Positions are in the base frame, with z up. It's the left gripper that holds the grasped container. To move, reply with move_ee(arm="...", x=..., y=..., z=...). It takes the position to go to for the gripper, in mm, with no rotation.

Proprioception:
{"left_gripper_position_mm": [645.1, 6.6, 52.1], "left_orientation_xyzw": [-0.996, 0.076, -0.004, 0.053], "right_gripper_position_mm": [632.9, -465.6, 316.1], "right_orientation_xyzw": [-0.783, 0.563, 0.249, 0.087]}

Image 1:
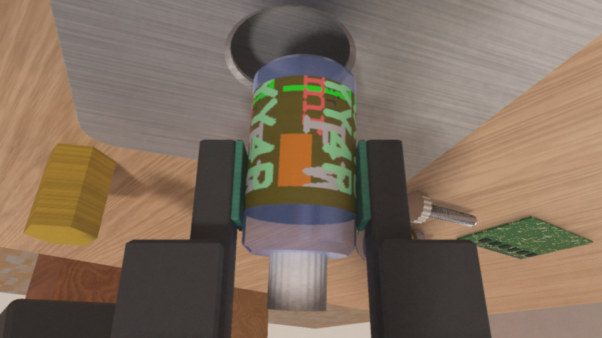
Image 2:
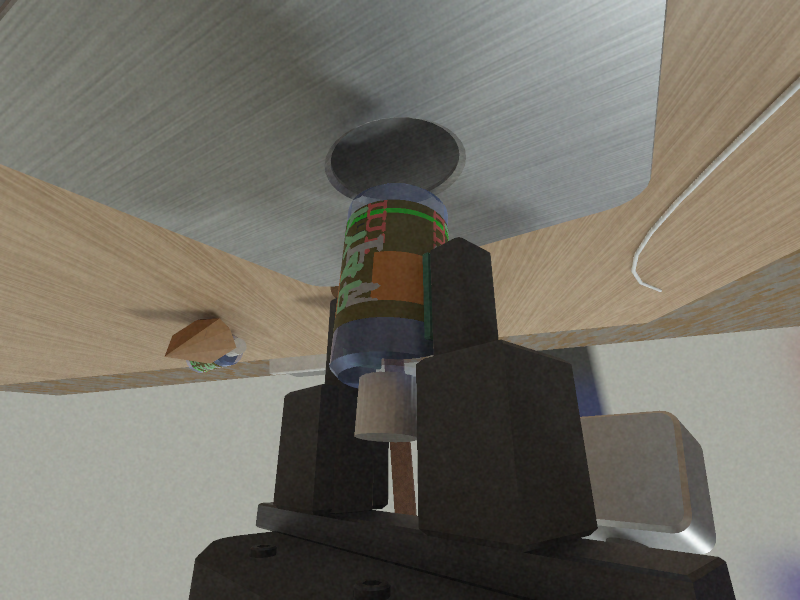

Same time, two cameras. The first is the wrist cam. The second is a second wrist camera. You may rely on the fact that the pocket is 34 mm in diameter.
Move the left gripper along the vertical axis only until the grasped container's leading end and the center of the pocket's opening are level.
move_ee(arm="left", x=645.1, y=6.6, z=42.1)

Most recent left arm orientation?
[-0.996, 0.076, -0.004, 0.053]
